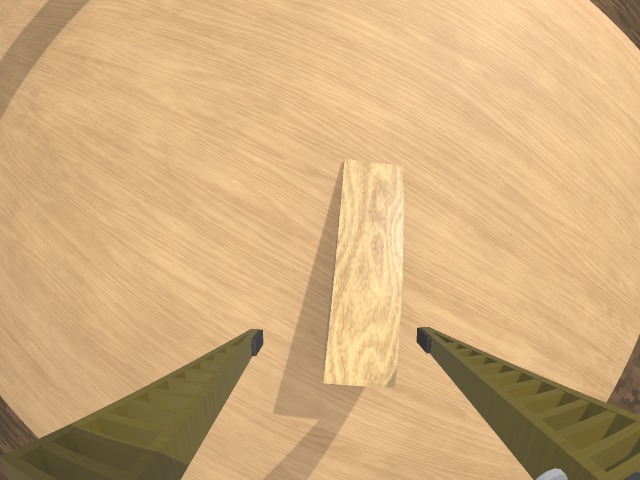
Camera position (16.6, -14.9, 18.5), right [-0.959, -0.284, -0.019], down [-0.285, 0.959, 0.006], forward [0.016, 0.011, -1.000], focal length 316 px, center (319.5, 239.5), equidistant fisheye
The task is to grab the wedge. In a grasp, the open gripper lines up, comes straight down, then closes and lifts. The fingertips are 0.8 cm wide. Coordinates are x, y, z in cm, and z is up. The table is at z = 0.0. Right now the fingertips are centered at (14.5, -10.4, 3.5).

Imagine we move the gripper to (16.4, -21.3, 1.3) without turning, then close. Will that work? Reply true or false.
false

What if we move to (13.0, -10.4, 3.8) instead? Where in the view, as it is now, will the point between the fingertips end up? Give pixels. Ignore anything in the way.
(369, 347)

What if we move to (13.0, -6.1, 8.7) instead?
(350, 479)
